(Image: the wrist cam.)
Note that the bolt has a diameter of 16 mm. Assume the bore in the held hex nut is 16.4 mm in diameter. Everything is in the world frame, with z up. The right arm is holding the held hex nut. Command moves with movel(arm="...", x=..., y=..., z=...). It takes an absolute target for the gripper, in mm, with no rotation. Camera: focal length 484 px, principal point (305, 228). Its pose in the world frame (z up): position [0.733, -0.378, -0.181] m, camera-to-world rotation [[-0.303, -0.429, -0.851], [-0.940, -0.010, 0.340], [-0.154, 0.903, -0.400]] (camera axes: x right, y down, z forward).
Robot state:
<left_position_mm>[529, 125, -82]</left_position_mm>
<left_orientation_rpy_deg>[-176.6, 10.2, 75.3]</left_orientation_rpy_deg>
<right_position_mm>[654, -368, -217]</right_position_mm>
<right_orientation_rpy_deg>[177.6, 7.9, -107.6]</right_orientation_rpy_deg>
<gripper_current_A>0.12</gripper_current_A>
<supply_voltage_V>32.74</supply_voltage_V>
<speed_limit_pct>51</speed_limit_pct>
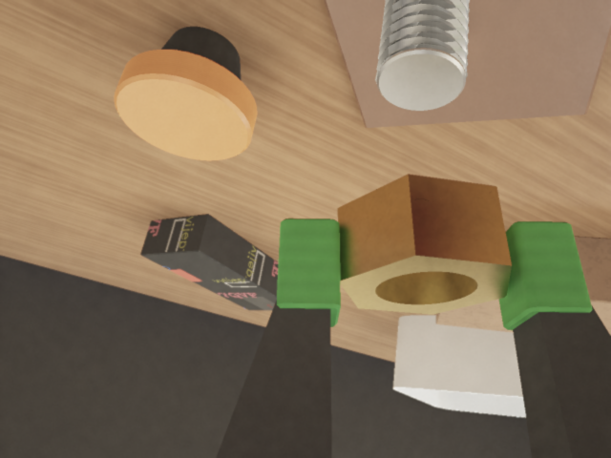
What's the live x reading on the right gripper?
654
